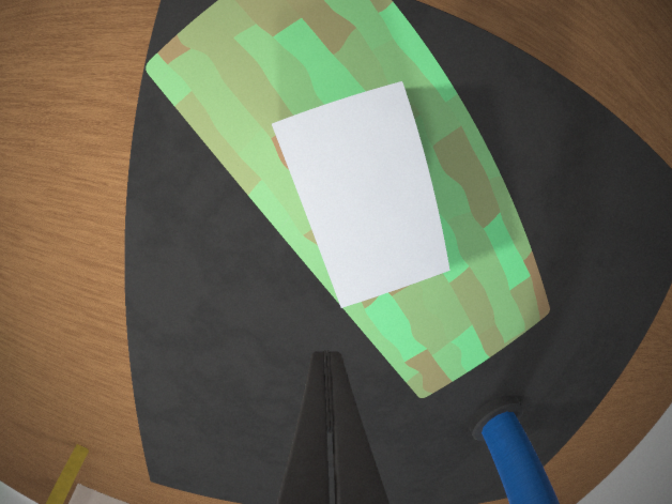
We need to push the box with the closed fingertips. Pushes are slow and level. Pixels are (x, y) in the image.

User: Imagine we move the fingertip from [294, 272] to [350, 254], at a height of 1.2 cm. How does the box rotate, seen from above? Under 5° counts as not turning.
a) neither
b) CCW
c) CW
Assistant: b
